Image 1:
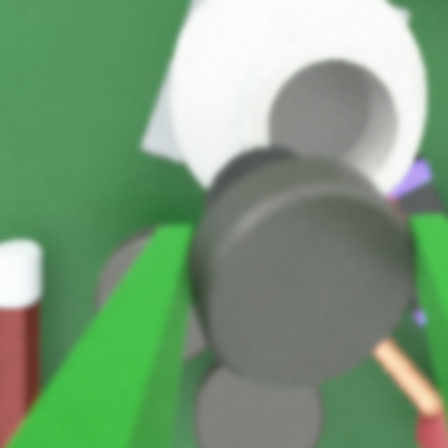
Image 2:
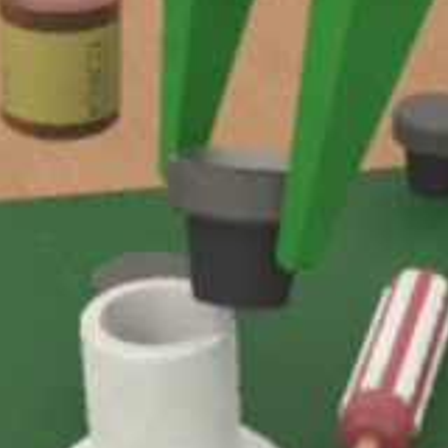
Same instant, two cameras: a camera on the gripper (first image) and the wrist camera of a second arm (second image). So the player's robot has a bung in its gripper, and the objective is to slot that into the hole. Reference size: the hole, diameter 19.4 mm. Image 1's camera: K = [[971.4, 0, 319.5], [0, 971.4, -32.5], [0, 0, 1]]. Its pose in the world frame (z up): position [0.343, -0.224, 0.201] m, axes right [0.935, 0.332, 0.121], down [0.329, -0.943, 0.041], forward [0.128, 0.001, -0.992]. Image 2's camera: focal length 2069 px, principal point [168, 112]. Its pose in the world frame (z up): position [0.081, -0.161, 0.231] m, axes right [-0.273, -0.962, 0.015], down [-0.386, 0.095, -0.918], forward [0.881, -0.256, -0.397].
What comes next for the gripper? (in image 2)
Swing the bung's back end 7° to the left and 18° toward the viewer, pivoting on its leading end. Shift the bung 1.37 cm to the left and 0.39 cm away from the viewer. Then push it straight in.
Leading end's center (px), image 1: [261, 197]
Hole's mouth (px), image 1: [334, 125]
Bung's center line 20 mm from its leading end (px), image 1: [305, 277]
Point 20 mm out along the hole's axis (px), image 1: [359, 146]
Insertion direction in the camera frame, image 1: [-0.14, 0.03, 0.99]
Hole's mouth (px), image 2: [157, 315]
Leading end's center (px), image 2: [239, 299]
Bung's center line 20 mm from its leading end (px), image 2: [249, 178]
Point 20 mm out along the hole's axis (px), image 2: [150, 208]
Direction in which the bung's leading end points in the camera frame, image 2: [-0.07, 0.99, 0.11]
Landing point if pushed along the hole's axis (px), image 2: [241, 322]
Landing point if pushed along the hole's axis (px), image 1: [258, 191]
